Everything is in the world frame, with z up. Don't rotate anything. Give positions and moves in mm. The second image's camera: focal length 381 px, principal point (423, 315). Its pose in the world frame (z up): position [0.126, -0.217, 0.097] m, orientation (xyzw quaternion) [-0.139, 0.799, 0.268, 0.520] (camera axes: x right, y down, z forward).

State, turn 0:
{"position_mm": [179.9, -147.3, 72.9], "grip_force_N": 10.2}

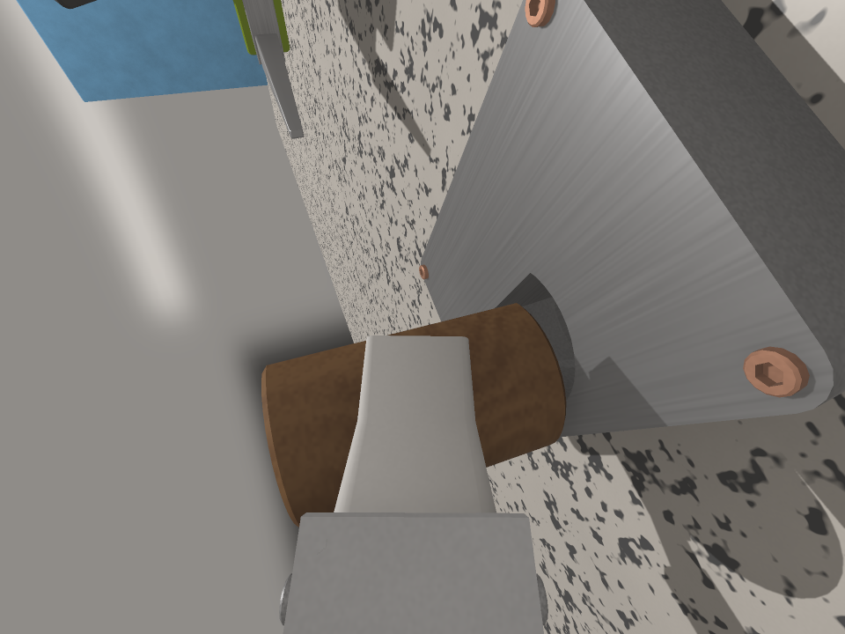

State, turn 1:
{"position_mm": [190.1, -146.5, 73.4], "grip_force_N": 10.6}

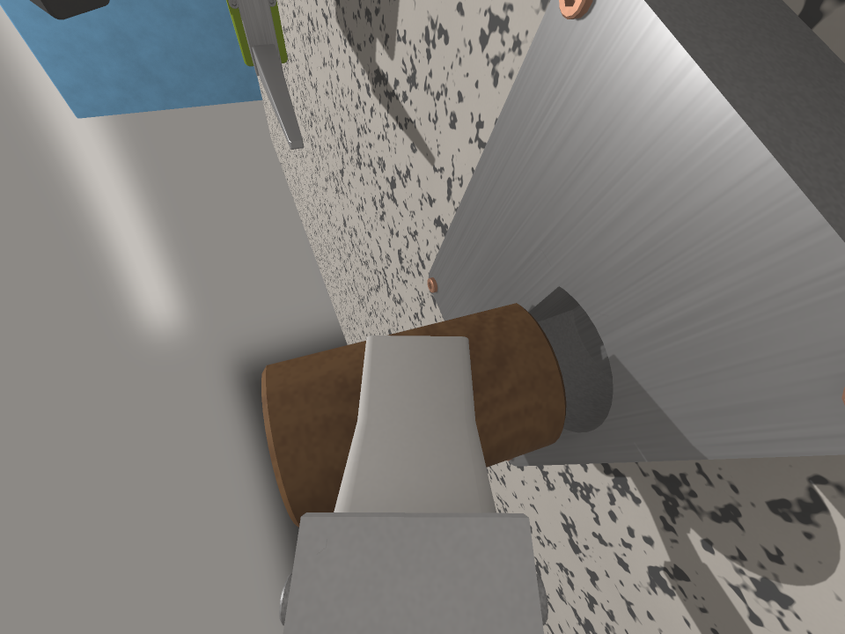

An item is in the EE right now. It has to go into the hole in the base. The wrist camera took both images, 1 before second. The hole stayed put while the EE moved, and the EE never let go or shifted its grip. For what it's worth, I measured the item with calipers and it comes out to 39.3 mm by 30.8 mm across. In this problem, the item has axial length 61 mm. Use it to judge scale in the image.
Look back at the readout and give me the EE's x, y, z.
[190.1, -146.5, 73.4]

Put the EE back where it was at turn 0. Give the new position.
[179.9, -147.3, 72.9]

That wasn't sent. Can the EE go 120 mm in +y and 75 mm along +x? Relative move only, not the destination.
[75.0, 120.0, 0.0]

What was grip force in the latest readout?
10.6 N
